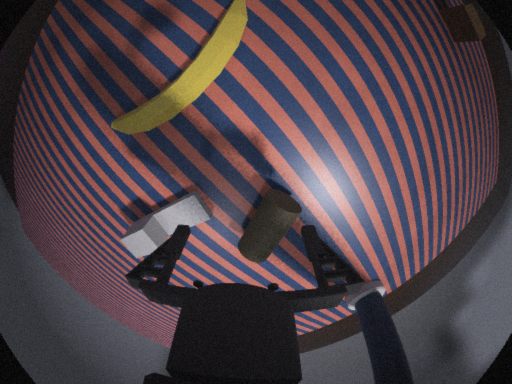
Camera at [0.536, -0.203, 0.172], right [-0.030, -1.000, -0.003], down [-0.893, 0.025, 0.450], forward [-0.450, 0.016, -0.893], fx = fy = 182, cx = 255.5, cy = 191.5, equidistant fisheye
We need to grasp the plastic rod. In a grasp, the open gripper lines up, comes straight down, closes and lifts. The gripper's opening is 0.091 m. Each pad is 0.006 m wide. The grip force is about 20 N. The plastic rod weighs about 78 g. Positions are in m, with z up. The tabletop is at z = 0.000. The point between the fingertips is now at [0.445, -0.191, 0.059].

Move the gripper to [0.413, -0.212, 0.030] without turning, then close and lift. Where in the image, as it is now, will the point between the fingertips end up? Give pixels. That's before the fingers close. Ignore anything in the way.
[268, 236]

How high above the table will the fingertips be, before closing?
0.030 m

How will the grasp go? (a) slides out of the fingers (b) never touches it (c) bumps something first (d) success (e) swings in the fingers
a
